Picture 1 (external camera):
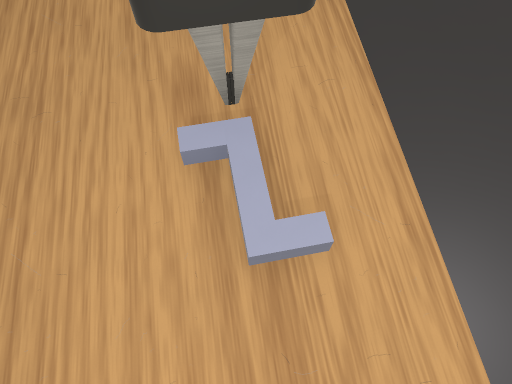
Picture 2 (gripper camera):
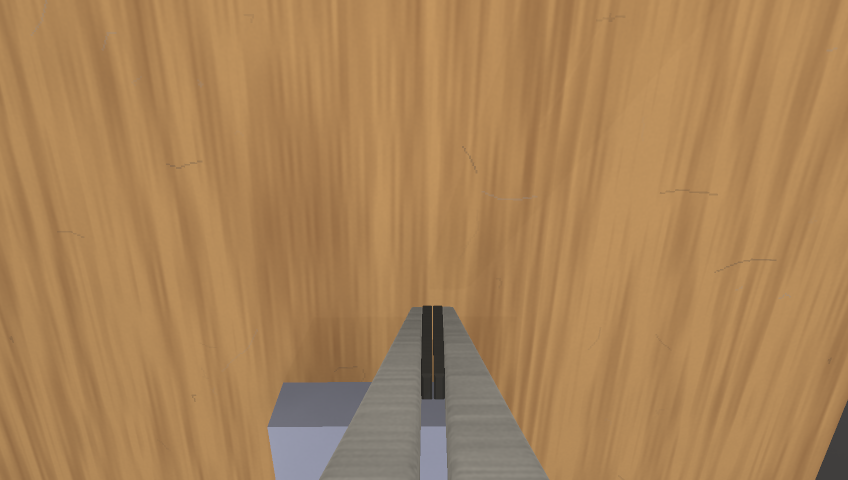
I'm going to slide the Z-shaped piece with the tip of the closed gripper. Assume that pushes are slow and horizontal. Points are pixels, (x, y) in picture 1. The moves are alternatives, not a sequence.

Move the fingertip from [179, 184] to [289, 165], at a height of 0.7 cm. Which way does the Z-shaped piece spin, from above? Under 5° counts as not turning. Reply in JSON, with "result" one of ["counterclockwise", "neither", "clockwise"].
{"result": "clockwise"}

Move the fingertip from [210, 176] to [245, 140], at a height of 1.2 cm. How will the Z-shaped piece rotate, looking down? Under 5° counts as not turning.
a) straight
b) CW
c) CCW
b

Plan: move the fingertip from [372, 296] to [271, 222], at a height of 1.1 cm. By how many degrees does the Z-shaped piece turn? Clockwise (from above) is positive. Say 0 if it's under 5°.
0

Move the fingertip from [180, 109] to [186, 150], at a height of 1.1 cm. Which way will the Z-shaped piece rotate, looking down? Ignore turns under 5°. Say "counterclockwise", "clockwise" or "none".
counterclockwise

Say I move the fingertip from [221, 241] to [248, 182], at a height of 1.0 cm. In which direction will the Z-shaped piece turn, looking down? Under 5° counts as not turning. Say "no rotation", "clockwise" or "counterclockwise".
counterclockwise

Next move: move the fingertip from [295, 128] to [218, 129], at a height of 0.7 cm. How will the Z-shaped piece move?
It slides, and turns counterclockwise by about 20° (seen from above).

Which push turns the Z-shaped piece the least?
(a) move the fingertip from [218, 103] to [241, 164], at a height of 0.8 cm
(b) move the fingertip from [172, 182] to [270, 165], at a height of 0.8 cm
(a)

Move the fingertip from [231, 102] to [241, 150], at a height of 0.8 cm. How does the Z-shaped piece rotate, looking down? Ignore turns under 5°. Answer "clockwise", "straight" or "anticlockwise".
straight

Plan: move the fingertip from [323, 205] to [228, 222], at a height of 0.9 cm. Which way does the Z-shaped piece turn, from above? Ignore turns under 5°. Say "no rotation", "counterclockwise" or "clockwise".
clockwise

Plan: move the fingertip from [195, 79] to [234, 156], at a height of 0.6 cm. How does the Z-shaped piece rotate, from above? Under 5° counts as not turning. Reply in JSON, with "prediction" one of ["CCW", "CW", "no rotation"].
{"prediction": "no rotation"}

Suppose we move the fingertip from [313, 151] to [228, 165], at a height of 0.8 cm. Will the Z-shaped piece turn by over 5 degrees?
Yes.

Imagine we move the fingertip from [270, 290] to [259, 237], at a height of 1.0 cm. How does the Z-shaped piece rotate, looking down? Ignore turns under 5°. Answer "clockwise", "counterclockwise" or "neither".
neither

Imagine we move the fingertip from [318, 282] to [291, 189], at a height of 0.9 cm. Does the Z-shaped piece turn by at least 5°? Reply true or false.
true

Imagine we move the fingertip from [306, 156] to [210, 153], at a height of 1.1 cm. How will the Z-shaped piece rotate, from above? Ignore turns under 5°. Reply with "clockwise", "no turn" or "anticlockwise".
anticlockwise

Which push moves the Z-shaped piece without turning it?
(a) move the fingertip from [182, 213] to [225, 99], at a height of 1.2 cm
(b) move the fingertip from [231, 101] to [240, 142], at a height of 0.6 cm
(b)
